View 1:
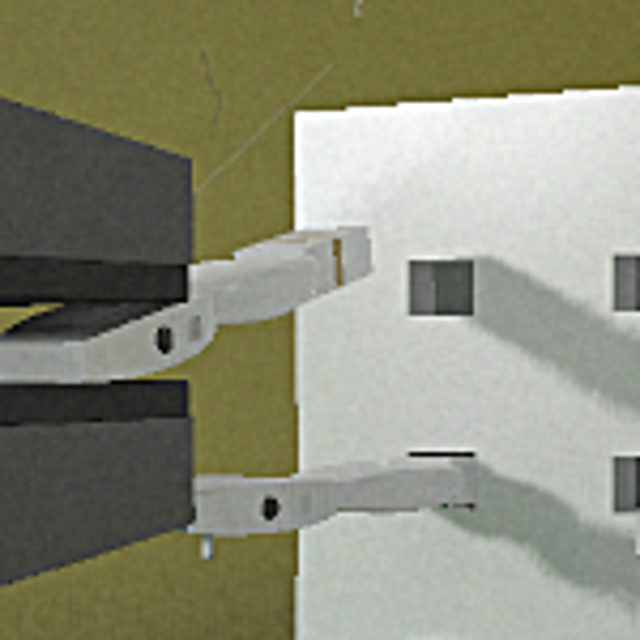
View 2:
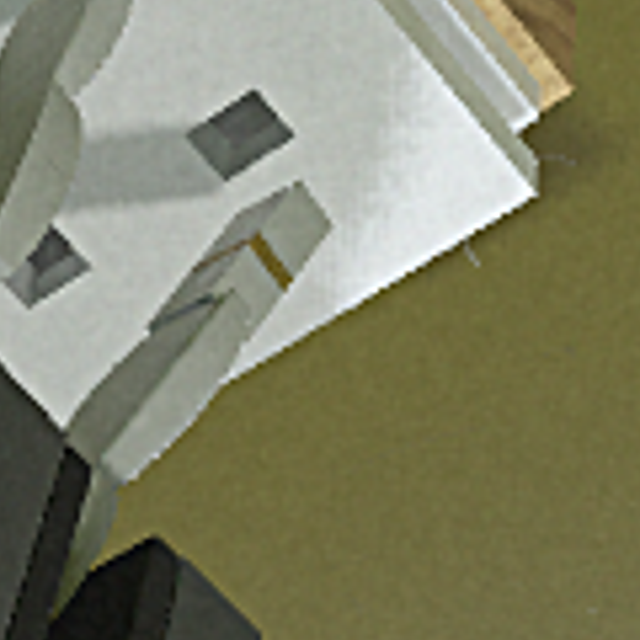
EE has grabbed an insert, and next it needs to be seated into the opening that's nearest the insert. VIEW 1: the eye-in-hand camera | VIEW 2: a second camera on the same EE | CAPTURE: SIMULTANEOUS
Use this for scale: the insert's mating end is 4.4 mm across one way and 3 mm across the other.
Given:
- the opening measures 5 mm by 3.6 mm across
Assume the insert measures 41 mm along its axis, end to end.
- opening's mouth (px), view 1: (440, 287)
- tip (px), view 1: (338, 250)
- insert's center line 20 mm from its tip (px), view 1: (219, 295)
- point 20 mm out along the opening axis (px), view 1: (276, 279)
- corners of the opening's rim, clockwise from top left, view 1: (406, 260), (473, 258), (474, 314), (407, 315)
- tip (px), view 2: (286, 217)
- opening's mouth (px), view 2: (239, 135)
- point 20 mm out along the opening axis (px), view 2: (188, 334)
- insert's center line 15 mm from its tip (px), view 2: (171, 366)
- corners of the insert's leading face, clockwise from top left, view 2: (238, 211), (300, 177), (335, 223), (272, 257)
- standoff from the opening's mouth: 0.0084 m
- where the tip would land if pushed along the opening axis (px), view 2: (303, 139)
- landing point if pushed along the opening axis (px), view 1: (403, 255)
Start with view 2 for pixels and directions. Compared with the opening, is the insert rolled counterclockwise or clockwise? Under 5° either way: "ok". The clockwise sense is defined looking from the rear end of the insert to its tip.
ok
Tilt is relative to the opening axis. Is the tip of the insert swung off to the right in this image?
Yes.
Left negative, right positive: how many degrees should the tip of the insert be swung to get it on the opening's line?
-15°
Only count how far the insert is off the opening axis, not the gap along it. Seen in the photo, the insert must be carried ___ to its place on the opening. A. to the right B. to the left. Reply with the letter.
B
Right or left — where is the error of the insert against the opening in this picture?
Right
